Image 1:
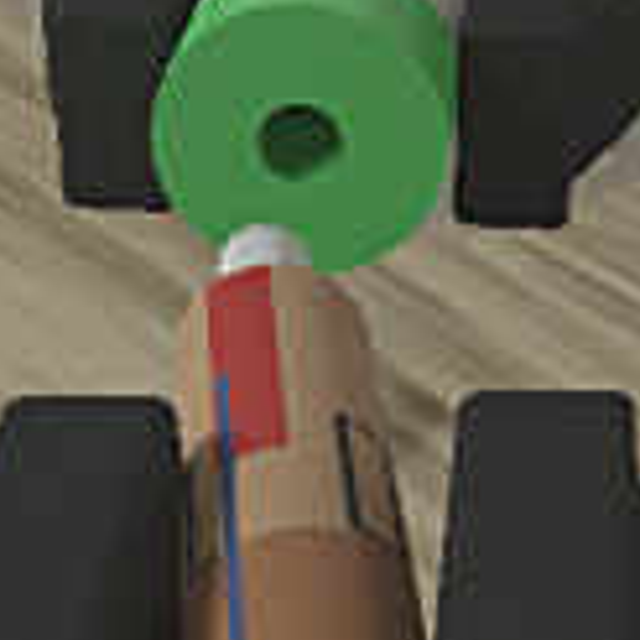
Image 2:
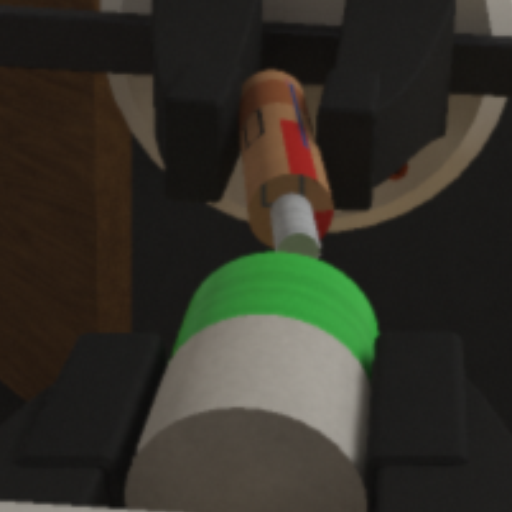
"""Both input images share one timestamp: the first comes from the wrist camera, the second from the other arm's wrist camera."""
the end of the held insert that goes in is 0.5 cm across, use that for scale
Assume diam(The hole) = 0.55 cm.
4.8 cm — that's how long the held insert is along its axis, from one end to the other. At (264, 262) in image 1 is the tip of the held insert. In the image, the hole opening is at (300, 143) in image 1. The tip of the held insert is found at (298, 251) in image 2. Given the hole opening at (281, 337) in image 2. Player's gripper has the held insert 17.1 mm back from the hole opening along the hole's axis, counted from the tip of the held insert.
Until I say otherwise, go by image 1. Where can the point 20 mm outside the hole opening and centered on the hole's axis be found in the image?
(255, 290)
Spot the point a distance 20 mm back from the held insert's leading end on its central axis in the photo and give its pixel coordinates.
(283, 452)
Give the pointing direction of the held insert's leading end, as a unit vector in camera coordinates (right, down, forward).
[-0.15, -0.40, 0.90]
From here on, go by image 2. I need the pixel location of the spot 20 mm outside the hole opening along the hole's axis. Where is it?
(301, 241)
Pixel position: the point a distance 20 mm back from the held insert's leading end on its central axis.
(284, 178)
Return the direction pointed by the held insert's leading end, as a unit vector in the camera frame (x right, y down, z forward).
[0.17, 0.41, -0.90]
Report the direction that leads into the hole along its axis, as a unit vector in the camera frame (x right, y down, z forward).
[-0.01, 0.41, -0.91]
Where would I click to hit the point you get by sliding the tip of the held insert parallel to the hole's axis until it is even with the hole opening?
(280, 335)
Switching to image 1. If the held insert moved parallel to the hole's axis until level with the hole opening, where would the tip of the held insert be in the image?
(301, 140)
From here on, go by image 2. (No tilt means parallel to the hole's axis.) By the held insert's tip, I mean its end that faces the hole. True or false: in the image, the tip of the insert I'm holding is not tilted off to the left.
True
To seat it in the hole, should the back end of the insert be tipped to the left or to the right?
right
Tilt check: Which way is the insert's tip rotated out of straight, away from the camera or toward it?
The tip is rotated 3° toward the camera.
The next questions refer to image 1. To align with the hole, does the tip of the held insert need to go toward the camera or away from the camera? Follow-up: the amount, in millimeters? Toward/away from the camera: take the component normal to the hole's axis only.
0.2 mm away
